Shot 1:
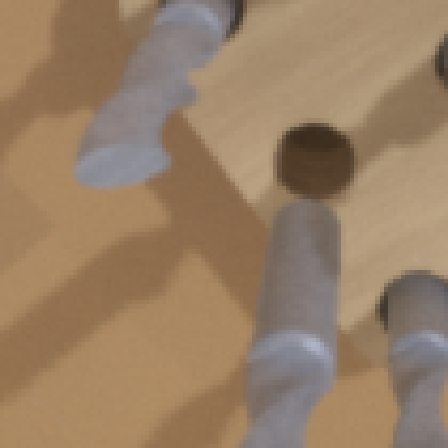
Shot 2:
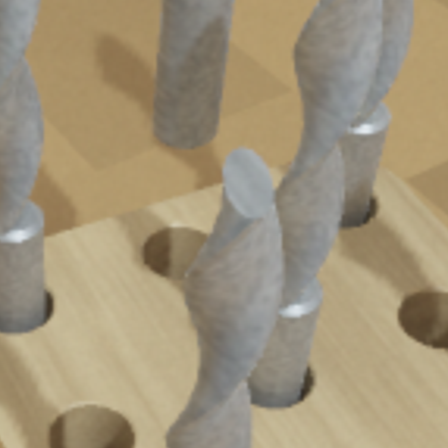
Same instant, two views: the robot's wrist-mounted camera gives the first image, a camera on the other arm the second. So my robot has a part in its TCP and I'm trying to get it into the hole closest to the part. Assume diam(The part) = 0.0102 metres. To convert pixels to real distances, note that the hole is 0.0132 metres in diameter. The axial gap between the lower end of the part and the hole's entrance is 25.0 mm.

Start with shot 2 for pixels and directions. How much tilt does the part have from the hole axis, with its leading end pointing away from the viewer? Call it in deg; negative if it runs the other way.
0

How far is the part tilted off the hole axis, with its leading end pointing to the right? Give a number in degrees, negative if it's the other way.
0

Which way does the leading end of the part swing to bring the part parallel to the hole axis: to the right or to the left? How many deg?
0°

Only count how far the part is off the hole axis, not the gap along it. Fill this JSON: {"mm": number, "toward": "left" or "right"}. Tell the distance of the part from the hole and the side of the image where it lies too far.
{"mm": 1.4, "toward": "left"}

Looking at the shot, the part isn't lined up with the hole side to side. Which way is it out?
Left

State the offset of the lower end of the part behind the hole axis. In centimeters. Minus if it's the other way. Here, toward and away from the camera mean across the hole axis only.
0.01

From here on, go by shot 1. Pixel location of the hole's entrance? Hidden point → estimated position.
[314, 162]

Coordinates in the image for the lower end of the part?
[306, 229]

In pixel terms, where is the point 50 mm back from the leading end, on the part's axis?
[288, 398]

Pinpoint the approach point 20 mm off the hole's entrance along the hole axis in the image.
[308, 207]

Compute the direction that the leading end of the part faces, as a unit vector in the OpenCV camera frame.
[0.00, -0.39, 0.92]

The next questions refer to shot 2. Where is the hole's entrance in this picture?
[180, 251]

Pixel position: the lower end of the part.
[184, 132]

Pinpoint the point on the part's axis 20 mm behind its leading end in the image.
[195, 21]

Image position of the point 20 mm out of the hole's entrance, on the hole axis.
[190, 159]

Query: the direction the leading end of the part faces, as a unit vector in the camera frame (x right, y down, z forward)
[0.05, 0.61, 0.79]

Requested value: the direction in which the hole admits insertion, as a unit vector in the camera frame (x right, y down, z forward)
[0.05, 0.61, 0.79]

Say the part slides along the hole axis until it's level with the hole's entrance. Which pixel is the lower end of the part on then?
[172, 249]

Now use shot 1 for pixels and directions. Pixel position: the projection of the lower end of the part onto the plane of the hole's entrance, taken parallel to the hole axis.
[313, 171]
